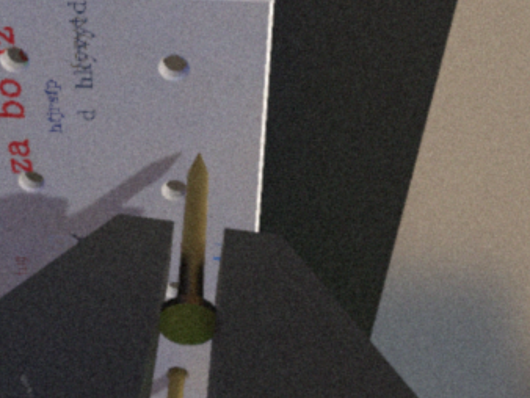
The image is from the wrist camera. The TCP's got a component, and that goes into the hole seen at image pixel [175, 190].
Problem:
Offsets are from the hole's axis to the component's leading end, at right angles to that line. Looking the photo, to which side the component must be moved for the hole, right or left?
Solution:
Left

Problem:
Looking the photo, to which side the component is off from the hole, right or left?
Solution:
Right

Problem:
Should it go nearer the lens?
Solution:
No

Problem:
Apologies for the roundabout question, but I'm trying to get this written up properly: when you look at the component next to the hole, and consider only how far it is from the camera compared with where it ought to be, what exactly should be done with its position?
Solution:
Move it farther from the camera

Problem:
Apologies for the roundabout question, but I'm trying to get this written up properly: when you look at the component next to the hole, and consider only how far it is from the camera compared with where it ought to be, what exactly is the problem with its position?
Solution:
It's too close to the camera

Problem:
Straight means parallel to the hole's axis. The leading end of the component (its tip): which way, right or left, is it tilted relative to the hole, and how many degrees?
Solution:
Left, 2°

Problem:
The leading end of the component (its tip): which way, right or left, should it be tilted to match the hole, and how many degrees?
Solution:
Right, 2°

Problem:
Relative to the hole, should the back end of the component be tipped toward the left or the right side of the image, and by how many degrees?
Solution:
Toward the left side, 2 degrees
